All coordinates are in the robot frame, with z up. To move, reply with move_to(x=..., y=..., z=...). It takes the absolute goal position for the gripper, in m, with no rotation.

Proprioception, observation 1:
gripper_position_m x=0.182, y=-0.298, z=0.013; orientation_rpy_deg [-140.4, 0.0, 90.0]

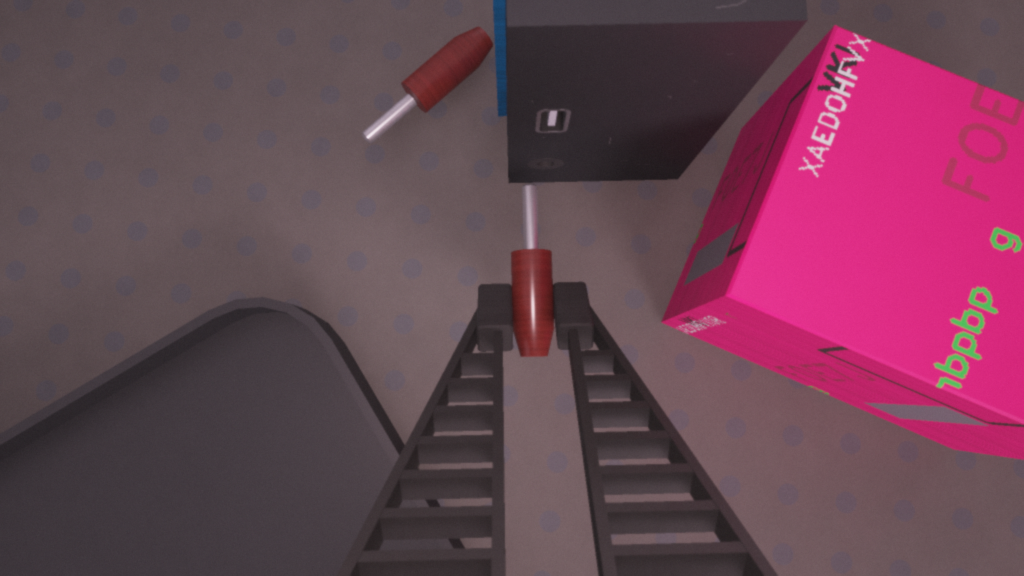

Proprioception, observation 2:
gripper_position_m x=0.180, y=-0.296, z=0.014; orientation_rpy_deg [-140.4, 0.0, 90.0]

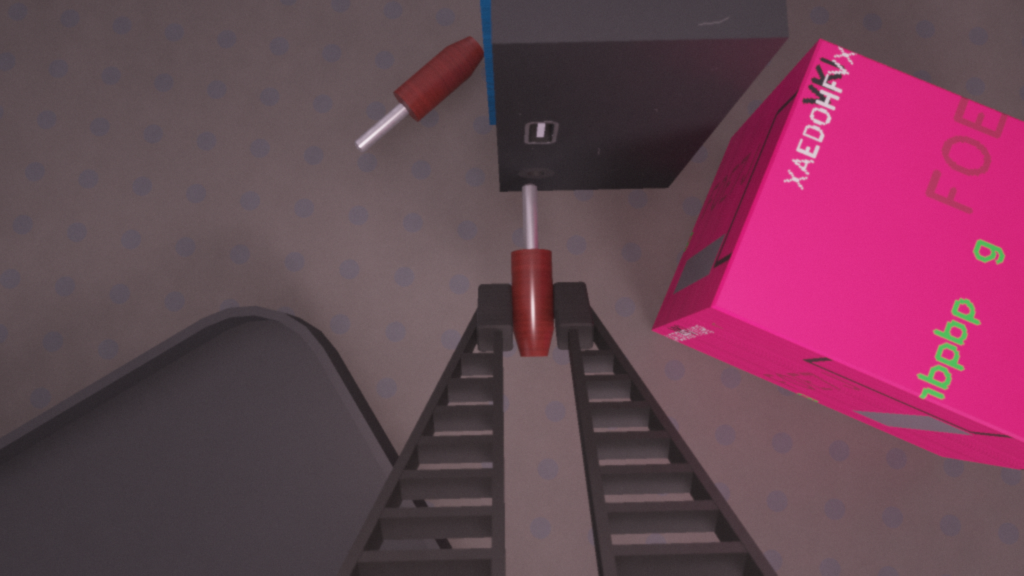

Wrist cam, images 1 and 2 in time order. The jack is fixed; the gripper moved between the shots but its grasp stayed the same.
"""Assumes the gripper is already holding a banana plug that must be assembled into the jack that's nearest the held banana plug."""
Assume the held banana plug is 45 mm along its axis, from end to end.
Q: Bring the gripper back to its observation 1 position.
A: move_to(x=0.182, y=-0.298, z=0.013)
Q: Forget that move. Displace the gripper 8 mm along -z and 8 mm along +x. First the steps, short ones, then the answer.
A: Now at x=0.180, y=-0.296, z=0.014
Move by x=0.008, y=0.000, z=-0.008
x: 0.180 + 0.008 = 0.188
y: -0.296 + 0.000 = -0.296
z: 0.014 - 0.008 = 0.006
Answer: move_to(x=0.188, y=-0.296, z=0.006)
